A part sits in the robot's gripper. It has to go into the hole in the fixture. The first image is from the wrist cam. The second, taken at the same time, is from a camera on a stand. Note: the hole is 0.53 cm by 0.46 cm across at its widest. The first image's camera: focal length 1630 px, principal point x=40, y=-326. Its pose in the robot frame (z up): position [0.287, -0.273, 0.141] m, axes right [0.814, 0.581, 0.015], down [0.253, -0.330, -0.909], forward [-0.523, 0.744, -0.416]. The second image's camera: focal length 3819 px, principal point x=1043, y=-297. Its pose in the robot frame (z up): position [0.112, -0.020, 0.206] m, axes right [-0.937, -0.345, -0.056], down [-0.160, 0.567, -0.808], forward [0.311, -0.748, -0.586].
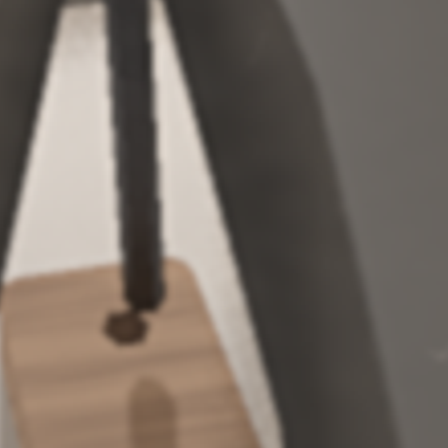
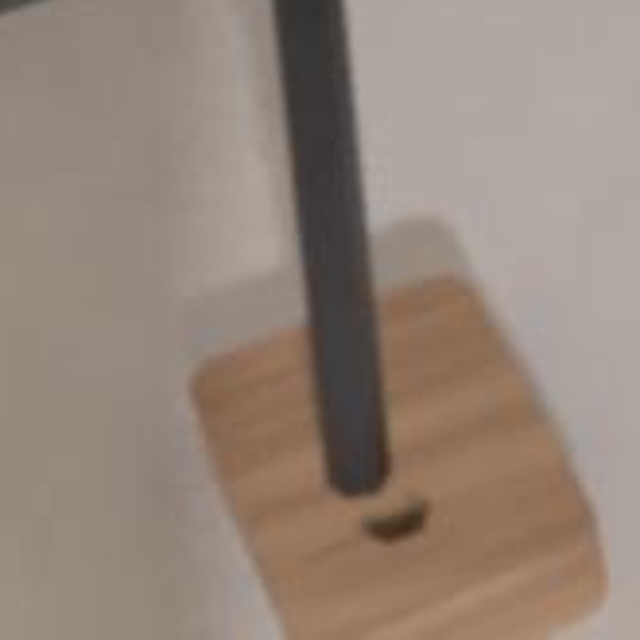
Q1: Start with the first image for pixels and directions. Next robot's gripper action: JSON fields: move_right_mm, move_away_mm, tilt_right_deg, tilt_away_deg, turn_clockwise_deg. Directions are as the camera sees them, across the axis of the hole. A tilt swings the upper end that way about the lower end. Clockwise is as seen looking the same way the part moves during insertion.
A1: {"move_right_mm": -1.8, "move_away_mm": 0.0, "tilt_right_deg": 5, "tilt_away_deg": 2, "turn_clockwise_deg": -13}
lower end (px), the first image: x=144, y=300
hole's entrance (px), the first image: x=125, y=327
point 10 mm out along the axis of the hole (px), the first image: x=129, y=252
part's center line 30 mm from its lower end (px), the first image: x=130, y=64
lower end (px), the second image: x=359, y=480
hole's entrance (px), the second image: x=394, y=515
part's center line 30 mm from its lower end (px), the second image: x=322, y=131
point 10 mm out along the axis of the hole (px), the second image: x=371, y=411
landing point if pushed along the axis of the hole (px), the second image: x=368, y=519
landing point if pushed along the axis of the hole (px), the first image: x=143, y=329

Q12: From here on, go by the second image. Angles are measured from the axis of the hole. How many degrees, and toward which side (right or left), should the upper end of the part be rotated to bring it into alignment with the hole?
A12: 5° to the left

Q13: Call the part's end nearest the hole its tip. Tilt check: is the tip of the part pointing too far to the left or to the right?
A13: left
